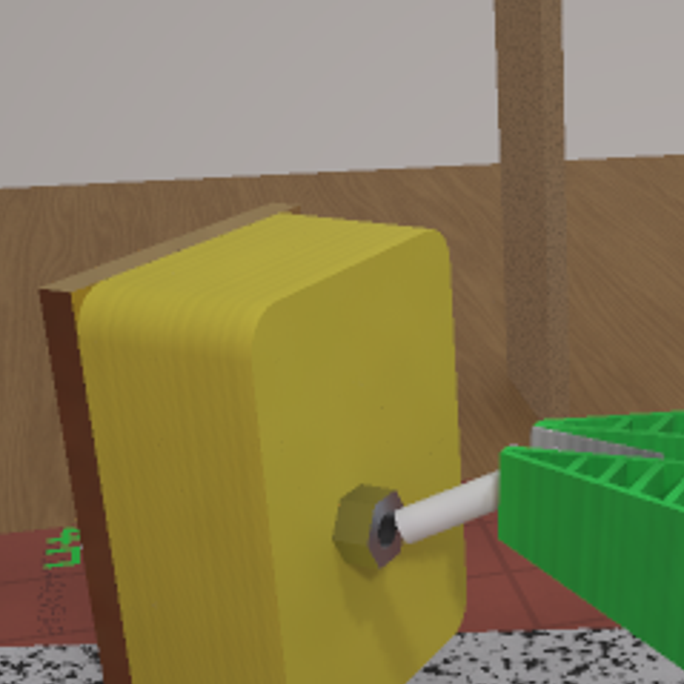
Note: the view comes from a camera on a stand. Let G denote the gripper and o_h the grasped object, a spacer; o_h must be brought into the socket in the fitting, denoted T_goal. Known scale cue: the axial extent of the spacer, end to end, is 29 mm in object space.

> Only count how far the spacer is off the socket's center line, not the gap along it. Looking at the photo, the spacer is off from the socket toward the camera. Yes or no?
No
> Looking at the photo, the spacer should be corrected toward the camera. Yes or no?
Yes
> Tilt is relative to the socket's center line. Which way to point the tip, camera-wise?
Away from the camera.
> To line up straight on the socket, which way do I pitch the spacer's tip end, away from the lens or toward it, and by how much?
Away from the lens, 8°
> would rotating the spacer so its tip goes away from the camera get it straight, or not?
yes
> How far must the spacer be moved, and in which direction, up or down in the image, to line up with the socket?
1 mm down
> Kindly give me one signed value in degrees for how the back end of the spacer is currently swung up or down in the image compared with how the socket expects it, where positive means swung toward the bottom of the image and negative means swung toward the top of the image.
-30°
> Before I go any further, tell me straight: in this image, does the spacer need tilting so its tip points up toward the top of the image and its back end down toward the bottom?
Yes
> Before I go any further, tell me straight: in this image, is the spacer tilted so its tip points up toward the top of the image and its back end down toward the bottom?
No
